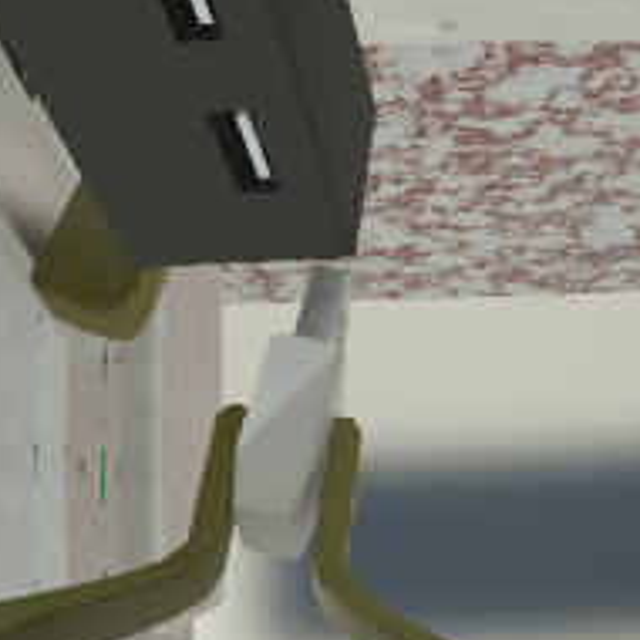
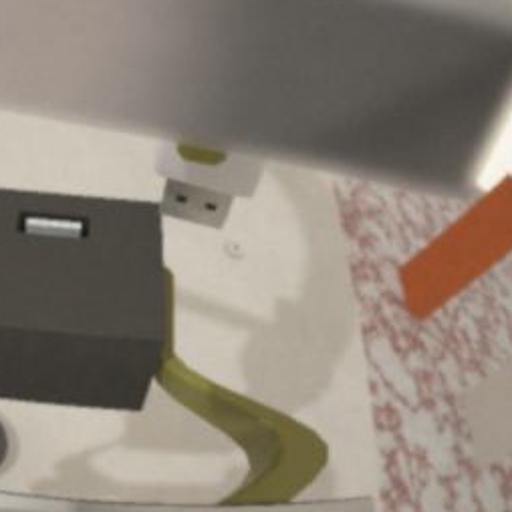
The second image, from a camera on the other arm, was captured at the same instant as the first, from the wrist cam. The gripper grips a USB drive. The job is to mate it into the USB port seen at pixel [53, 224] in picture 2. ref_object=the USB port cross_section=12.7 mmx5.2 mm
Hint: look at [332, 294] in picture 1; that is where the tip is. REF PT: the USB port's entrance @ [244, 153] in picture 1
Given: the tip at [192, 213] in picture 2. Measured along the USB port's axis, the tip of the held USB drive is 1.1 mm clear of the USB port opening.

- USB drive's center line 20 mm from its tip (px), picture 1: [294, 431]
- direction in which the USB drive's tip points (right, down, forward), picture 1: [0.18, -0.78, 0.60]
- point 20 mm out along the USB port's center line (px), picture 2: [56, 135]
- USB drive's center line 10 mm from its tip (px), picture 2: [203, 177]
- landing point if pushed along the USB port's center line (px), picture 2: [190, 217]
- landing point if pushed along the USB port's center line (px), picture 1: [333, 287]

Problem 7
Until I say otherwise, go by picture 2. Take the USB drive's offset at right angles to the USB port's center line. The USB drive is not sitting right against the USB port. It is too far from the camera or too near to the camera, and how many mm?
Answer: Too far from the camera, by 6.8 mm.

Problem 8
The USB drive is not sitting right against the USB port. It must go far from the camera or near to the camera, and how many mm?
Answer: Near to the camera, by 6.8 mm.

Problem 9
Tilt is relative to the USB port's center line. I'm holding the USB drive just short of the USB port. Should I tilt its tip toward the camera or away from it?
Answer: Toward the camera.

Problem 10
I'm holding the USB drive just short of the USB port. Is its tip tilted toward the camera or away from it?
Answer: Away from the camera.

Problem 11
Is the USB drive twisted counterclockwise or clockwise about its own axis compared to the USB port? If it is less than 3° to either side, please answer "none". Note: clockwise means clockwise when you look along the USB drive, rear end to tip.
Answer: clockwise

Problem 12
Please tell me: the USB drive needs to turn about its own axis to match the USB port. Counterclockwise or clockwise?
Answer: counterclockwise
